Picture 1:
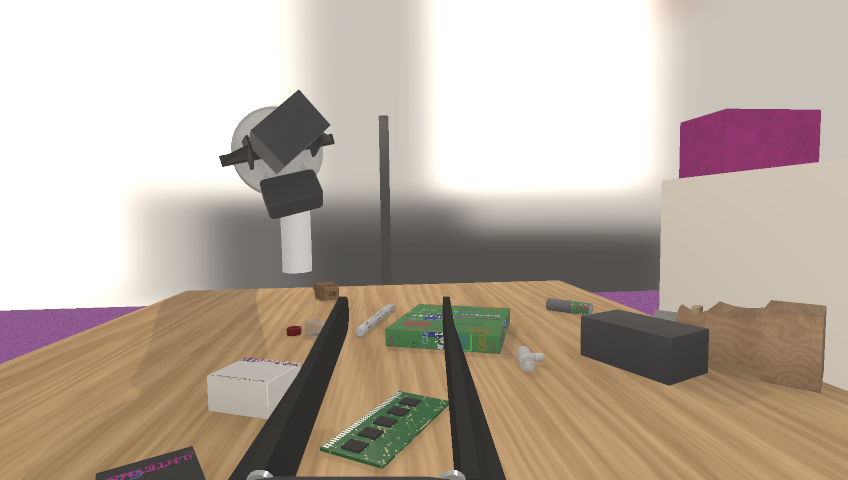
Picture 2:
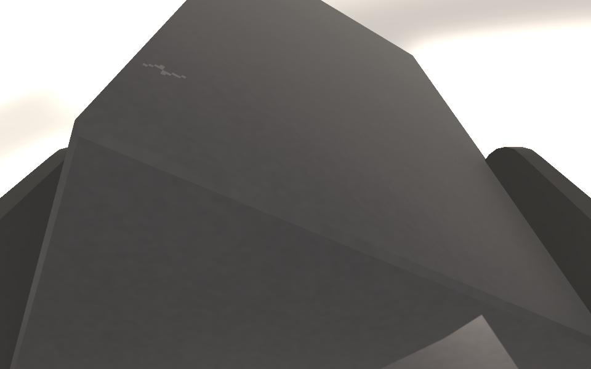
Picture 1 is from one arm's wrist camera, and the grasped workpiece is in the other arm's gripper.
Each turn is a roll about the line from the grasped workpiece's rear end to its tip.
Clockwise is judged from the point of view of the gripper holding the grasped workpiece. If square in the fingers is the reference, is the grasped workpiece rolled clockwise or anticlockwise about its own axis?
clockwise
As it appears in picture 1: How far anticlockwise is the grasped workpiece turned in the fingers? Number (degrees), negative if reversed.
29
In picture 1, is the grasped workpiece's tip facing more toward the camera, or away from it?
toward
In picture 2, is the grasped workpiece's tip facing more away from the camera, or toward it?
away
